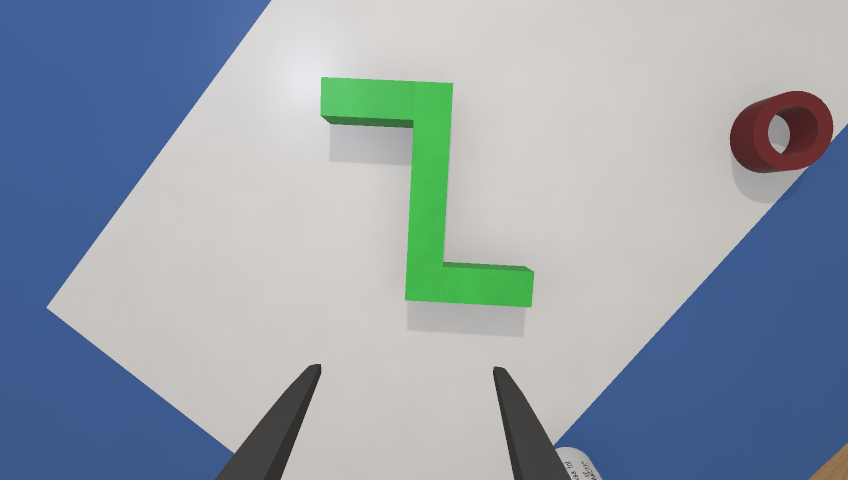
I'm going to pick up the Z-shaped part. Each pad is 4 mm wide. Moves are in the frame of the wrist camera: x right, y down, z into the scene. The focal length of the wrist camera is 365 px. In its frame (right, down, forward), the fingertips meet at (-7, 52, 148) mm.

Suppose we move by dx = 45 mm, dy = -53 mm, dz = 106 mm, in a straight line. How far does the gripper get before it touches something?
About 115 mm

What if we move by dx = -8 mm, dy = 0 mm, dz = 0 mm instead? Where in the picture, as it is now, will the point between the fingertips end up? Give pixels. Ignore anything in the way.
(387, 368)

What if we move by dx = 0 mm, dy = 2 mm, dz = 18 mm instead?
(408, 359)

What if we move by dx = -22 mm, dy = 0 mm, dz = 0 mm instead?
(353, 368)

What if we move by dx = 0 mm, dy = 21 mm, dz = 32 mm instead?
(409, 389)

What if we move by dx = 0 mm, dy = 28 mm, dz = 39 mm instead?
(410, 397)

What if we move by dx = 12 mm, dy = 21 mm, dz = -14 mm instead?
(436, 439)

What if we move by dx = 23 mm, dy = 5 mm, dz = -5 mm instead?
(463, 386)

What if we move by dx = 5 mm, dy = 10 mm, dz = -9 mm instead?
(419, 401)
